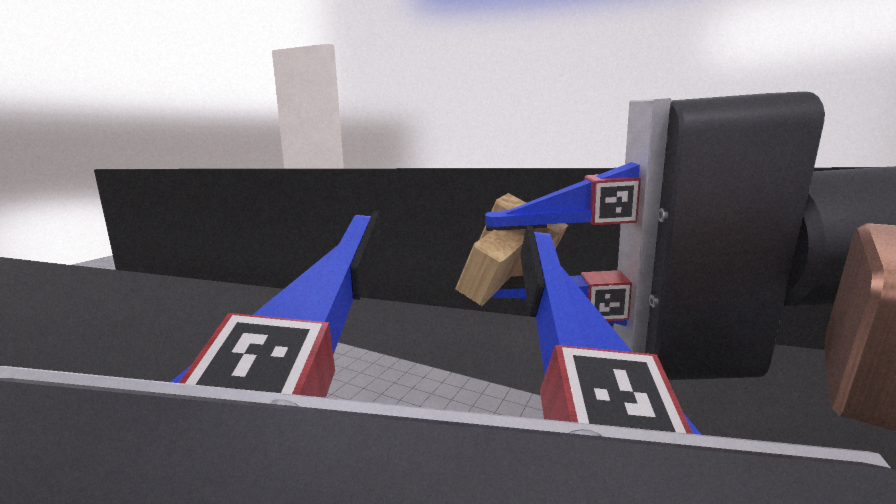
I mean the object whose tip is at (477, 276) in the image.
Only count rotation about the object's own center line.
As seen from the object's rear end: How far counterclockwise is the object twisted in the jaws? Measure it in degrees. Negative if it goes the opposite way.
+25.4
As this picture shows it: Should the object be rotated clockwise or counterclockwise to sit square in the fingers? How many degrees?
25.4° counterclockwise
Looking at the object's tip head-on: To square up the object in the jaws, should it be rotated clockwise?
No
